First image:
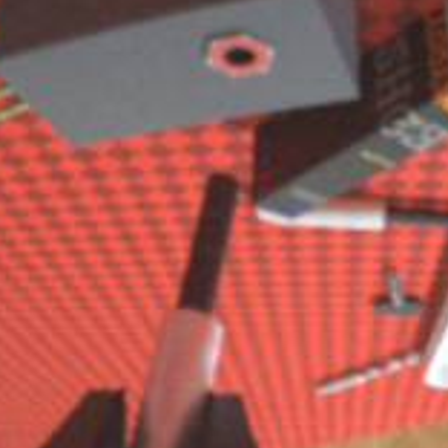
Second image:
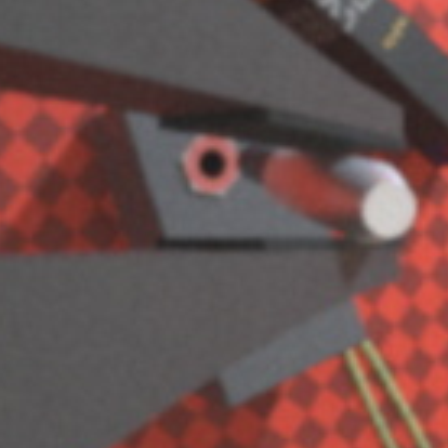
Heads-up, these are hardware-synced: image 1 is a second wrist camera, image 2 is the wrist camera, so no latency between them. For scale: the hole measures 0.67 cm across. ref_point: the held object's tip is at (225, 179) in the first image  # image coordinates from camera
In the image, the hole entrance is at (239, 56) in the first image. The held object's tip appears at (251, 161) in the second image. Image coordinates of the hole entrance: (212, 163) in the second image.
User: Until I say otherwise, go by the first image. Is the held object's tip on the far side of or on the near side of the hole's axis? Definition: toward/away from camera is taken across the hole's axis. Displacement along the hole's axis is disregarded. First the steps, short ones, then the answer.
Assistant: The first image: tip at (225, 179), hole at (239, 56)
The second image: tip at (251, 161), hole at (212, 163)
Let g be the gap along the axis, d the offset away from the first image's camera, and s the offset to the right in the first image
s ≈ -1.7 mm
In the first image it looks 21.8 mm out along the axis: 0.8 g + 0.6 d = 21.8
In the second image it looks 7.2 mm out along the axis: 0.35 g + 0.92 d + 0.21 s = 7.2
Solving: g = 29.5 mm, d = -3.0 mm
Final answer: near side
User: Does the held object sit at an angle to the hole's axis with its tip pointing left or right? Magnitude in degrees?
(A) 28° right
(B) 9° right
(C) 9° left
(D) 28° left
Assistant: B
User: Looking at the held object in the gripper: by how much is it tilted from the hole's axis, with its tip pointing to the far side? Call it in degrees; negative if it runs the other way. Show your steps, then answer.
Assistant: If it were straight, the held object would be seen about 61° from end-on
It's seen about 53° from end-on
Its tail end leans 61 - 53 = 8° to the near side, so its tip points to the far side
Final answer: 8
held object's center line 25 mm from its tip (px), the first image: (197, 298)
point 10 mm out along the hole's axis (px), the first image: (237, 98)
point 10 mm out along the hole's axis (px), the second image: (228, 160)
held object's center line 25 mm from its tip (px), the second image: (286, 174)
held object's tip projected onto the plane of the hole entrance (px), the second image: (199, 171)
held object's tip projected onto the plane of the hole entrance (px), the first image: (231, 47)
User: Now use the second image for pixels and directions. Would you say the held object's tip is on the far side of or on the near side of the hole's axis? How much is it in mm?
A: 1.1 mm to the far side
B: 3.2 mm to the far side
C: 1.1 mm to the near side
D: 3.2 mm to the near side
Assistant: D
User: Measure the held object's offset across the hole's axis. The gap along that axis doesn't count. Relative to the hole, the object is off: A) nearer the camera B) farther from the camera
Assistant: A
